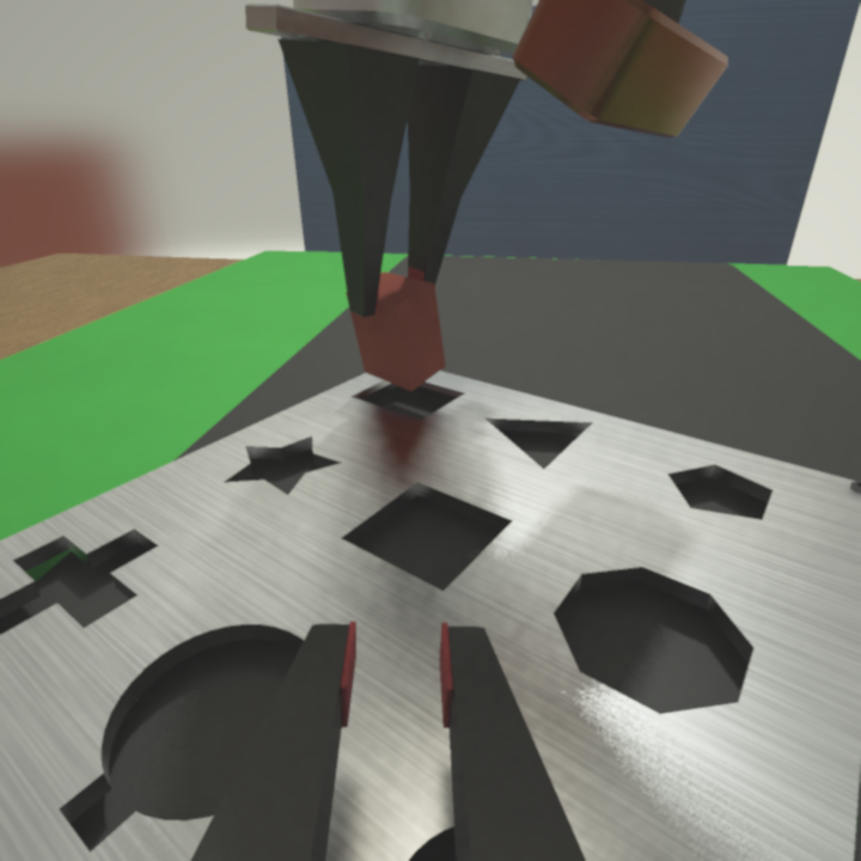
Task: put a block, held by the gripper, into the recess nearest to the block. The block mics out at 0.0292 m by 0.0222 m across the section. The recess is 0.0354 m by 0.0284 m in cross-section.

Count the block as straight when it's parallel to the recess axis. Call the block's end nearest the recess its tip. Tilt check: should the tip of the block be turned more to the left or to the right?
left
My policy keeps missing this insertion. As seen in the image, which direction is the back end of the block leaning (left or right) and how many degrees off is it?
Left, 7 degrees
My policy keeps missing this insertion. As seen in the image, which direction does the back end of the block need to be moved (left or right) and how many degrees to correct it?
Right, 7 degrees
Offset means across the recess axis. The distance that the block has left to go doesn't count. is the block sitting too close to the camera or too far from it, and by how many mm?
too far from the camera, 7.5 mm
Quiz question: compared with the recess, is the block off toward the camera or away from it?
Away from it
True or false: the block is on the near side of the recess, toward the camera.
False
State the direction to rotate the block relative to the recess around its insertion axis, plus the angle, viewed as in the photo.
counterclockwise, 6°
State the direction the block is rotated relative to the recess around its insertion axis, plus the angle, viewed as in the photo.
clockwise, 6°
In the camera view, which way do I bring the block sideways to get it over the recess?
To the right
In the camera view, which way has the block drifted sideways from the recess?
To the left
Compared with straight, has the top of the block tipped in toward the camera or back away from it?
It has tipped 10 degrees in toward the camera.
